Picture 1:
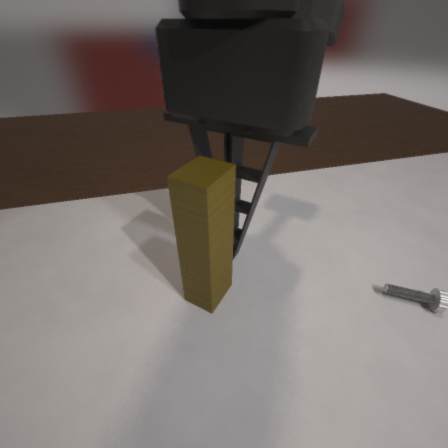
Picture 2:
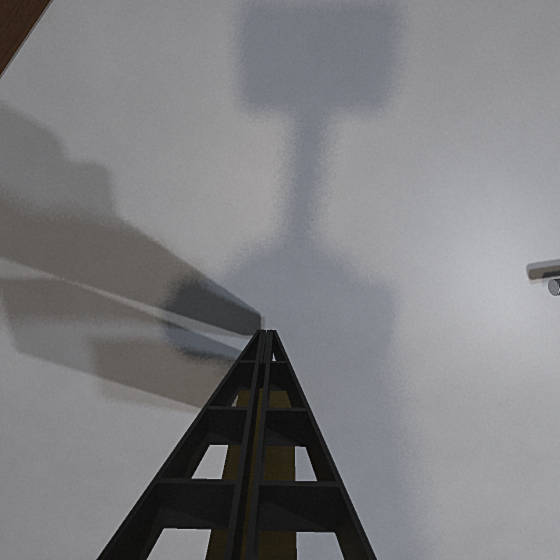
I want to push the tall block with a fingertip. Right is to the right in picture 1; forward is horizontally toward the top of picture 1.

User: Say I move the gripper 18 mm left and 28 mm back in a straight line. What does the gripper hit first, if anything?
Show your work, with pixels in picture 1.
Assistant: Path of the gripper's tip: (231, 255) to (211, 277)
Height above the table: 10 mm to 10 mm
After 16 mm, a finger hits the tall block at (213, 159).
Answer: The tall block
